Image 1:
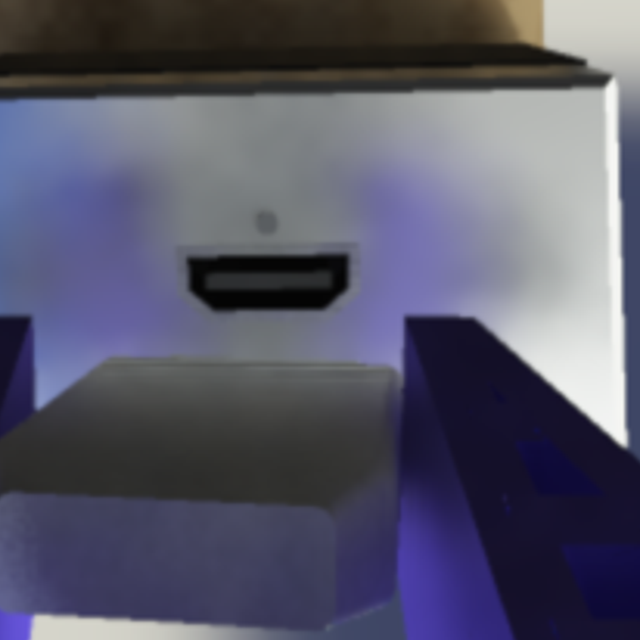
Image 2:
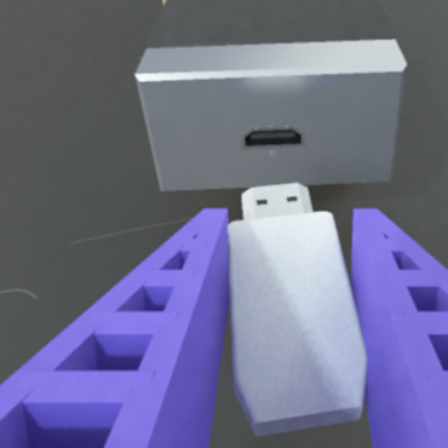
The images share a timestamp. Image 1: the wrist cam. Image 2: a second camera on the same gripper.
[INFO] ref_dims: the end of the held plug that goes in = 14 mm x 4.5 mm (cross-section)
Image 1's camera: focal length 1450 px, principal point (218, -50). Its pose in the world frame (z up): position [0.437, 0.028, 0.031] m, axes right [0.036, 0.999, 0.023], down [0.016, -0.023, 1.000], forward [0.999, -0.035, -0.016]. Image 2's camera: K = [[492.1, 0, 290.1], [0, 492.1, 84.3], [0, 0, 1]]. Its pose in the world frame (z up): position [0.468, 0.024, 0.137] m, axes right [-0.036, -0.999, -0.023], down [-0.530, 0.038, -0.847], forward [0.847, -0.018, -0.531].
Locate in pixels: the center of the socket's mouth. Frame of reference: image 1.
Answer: (268, 282)
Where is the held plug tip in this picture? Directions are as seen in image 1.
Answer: (264, 388)
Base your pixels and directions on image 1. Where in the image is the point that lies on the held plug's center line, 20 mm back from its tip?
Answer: (228, 447)
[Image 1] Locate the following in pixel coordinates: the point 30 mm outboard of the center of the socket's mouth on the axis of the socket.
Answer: (267, 375)
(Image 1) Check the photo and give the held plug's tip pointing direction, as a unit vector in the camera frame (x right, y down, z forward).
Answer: [0.14, 0.12, 0.98]
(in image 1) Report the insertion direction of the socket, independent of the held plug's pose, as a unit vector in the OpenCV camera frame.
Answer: [0.04, 0.02, 1.00]
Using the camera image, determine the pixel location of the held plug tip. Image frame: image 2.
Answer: (274, 191)
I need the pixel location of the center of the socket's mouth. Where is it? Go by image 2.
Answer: (273, 137)
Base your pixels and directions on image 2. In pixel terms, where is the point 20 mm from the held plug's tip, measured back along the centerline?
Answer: (287, 277)
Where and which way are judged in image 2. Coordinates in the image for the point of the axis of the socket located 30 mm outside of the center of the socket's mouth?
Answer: (273, 229)
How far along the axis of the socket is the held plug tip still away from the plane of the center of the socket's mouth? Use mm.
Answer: 22 mm
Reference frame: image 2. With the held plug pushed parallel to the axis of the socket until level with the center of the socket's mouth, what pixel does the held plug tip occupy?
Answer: (274, 128)
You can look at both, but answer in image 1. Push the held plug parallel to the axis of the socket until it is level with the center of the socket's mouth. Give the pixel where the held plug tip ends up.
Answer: (265, 316)
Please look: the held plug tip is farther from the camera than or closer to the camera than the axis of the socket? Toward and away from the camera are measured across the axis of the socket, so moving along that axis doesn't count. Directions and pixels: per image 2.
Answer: Closer
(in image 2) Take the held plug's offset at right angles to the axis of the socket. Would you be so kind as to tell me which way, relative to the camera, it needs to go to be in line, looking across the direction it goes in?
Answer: Away from the camera
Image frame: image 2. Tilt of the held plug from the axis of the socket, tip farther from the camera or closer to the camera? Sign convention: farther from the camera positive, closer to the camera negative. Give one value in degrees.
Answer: -6
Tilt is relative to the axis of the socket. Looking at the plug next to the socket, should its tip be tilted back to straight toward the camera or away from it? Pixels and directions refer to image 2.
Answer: Its tip should be tilted back away from the camera.
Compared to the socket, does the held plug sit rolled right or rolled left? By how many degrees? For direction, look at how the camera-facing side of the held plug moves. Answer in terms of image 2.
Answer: 1 deg right
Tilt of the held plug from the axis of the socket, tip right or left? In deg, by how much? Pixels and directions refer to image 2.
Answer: 6 deg left
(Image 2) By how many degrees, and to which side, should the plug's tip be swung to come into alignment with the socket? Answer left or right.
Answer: 6 degrees, right
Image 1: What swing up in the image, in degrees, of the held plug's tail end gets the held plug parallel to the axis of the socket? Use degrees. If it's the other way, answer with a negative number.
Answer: -6
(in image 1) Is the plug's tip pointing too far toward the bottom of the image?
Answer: Yes
